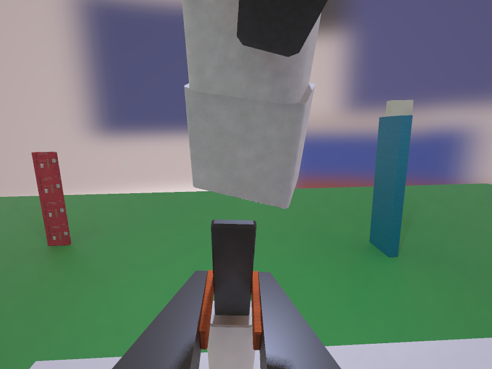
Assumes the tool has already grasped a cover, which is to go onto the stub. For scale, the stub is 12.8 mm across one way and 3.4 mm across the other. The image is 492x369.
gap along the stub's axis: 13.6 mm
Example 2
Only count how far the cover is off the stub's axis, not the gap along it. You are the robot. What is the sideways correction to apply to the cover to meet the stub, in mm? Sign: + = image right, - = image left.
-3.2 mm
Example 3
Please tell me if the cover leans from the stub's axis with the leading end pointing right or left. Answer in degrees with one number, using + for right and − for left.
0
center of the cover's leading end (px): [247, 182]
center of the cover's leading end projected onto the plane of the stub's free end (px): [245, 222]
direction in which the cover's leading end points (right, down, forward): [-0.04, 0.81, 0.58]
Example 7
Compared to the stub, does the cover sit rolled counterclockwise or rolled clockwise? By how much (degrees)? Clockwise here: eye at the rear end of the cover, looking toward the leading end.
clockwise, 19°
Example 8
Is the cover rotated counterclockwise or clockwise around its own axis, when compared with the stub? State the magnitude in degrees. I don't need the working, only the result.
clockwise, 19°
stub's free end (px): [233, 221]
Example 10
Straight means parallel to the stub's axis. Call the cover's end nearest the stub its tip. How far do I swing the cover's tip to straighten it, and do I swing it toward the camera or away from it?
2°, toward the camera
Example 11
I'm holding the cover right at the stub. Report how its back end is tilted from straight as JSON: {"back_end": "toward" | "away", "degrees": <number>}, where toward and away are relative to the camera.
{"back_end": "toward", "degrees": 2}
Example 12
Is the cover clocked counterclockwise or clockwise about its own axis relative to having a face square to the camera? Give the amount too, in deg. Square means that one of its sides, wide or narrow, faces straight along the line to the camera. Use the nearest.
clockwise, 17°
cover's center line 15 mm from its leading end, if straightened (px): [249, 125]
